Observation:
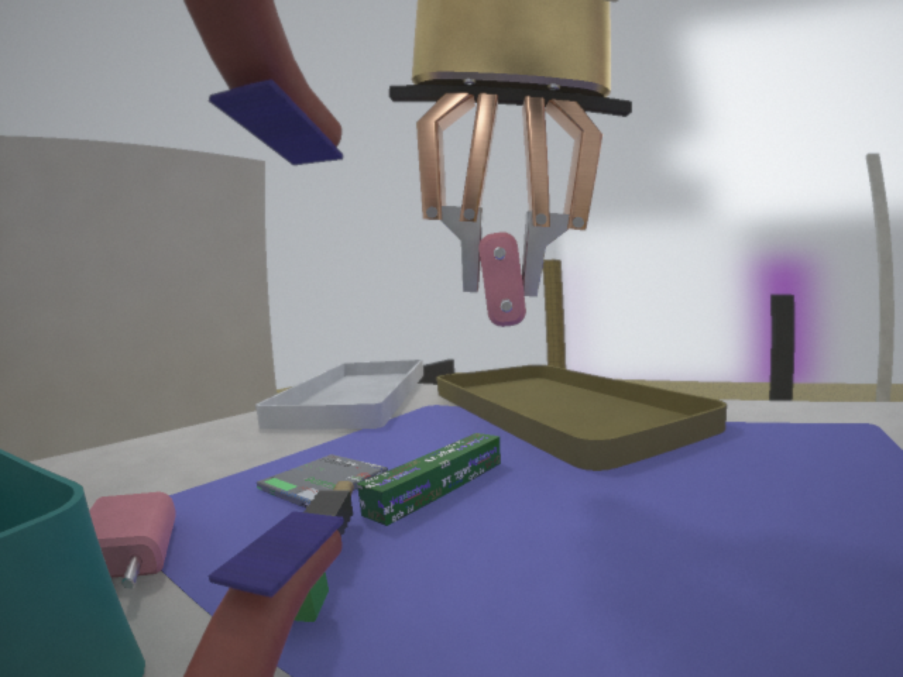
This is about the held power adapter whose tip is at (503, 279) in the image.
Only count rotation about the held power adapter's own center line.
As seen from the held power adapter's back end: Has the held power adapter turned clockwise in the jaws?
yes
